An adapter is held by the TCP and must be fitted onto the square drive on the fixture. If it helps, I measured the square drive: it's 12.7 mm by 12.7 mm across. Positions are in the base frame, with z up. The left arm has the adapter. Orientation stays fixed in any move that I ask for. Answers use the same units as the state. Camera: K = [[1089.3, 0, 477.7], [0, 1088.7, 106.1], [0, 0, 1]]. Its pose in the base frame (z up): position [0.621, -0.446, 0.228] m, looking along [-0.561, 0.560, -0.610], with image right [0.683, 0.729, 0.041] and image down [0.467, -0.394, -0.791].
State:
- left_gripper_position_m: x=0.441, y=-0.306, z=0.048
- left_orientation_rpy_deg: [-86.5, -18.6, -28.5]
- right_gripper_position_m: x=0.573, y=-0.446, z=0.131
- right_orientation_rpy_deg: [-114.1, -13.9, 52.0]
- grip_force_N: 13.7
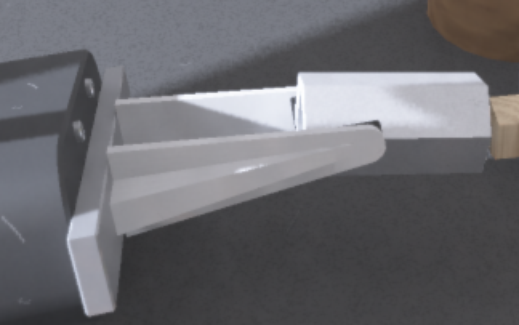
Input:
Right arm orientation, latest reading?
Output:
[-114.1, -13.9, 52.0]

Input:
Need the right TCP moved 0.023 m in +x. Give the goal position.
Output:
x=0.596, y=-0.446, z=0.131
